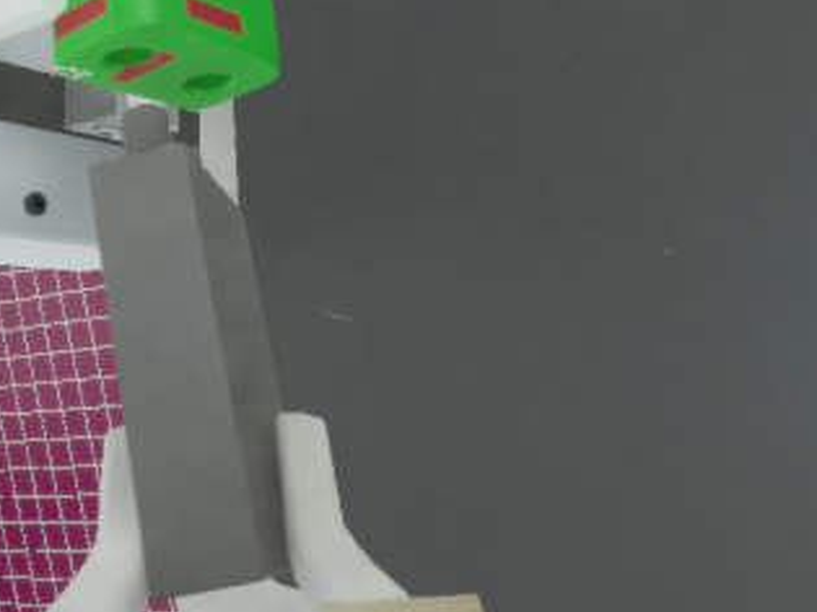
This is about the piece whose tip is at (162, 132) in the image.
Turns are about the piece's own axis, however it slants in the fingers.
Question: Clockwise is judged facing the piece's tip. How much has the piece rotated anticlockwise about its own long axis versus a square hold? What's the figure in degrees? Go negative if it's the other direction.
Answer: -14
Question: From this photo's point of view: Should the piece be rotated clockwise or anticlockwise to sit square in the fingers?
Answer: clockwise
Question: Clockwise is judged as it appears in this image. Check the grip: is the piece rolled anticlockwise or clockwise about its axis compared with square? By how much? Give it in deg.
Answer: anticlockwise, 14°
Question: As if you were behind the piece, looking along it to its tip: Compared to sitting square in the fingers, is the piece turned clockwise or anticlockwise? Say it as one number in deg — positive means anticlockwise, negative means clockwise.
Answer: 14
